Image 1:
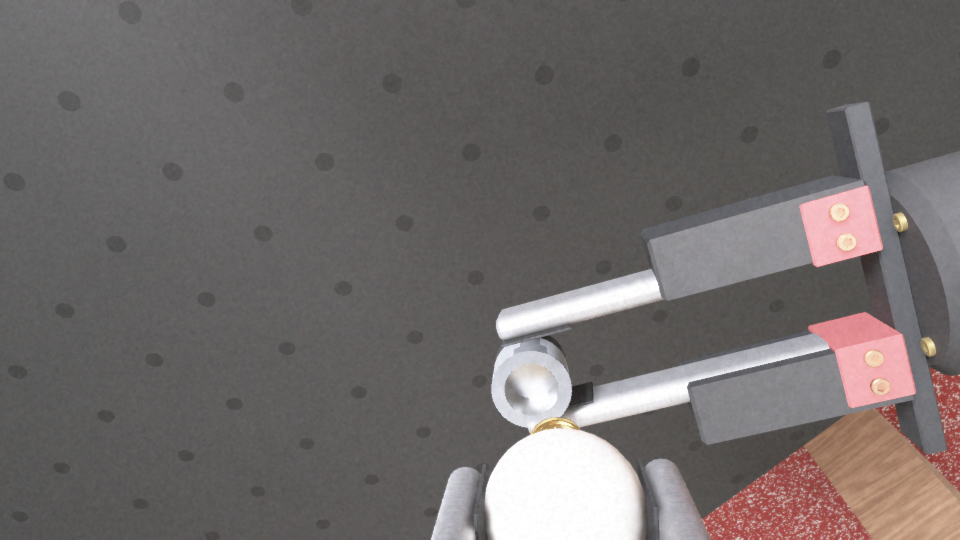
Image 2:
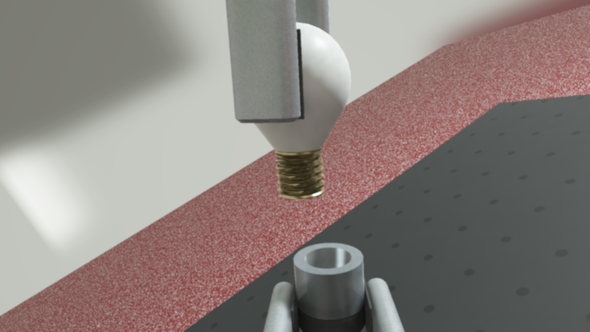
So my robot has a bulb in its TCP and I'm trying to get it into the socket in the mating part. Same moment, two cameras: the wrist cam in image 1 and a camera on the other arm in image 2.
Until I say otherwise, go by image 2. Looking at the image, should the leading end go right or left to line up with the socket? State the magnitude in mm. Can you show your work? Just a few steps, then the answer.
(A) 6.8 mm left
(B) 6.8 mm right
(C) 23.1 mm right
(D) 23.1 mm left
Leading end at (301, 193), socket at (328, 257)
Gap along the axis ≈ 23.2 mm
Pushed straight in, it lands at (306, 264)
Its miss has a component of 21.6 px left
Scale that way ≈ 3.18 px/mm
Offset = 21.6 / 3.18 = 6.8 mm
So: B
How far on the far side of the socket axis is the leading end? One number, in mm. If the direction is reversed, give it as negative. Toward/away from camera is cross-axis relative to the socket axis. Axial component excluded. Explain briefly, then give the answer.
Image 2: leading end at (301, 193), socket at (328, 257)
Image 1: leading end at (557, 442), socket at (531, 389)
Let g be the gap along the axis, d the offset away from image 2's camera, and s the offset to the right in image 2
s ≈ -6.8 mm
In image 2 it looks 18.9 mm out along the axis: 0.9 g + 0.44 d + 0.01 s = 18.9
In image 1 it looks 5.9 mm across the axis (right is positive): -0.96 d - 0.29 s = 5.9
Solving: g = 23.1 mm, d = -4.1 mm
So: -4.1
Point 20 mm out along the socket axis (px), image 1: (532, 417)
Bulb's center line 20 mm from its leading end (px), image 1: (561, 481)
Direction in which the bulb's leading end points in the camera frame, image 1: [0.07, -0.16, 0.98]
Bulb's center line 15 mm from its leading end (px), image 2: (298, 143)
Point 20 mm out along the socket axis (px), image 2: (324, 197)
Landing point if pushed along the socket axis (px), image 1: (553, 407)
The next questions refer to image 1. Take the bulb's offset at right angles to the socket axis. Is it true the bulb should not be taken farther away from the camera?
Yes
